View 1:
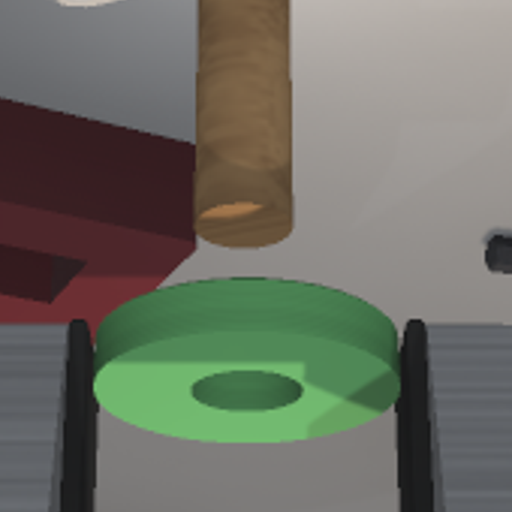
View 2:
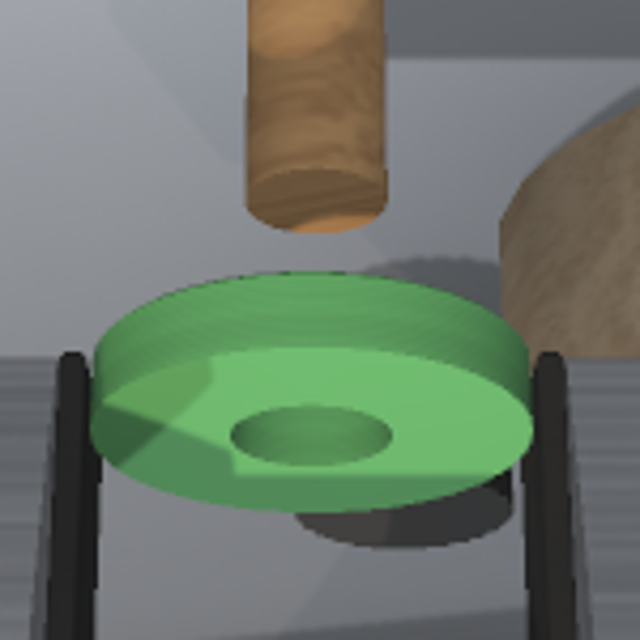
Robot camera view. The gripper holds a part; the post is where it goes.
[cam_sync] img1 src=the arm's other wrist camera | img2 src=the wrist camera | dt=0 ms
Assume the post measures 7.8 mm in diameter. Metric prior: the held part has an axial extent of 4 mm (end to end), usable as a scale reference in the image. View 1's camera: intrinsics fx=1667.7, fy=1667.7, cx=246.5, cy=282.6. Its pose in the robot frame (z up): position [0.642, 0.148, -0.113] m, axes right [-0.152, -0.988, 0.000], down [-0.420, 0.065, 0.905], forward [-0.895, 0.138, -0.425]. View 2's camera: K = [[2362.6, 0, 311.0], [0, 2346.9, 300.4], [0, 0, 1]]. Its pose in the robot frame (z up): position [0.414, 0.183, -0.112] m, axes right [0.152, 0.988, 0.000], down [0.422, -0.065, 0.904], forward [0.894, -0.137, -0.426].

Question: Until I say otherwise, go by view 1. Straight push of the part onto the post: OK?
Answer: Yes. It's lined up and straight, so push it straight on.
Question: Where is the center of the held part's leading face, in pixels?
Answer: [246, 340]
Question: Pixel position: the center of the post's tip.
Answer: [243, 226]
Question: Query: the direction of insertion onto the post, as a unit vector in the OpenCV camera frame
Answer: [0.00, -0.91, 0.42]
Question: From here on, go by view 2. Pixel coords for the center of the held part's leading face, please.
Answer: [311, 363]
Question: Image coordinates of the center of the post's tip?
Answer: [316, 202]
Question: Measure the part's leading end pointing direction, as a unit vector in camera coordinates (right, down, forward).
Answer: [0.00, -0.90, 0.43]
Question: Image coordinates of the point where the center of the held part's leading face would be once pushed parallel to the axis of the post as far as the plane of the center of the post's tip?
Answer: [311, 202]
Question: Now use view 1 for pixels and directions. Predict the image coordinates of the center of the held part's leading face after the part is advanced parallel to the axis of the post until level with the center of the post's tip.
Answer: [246, 226]
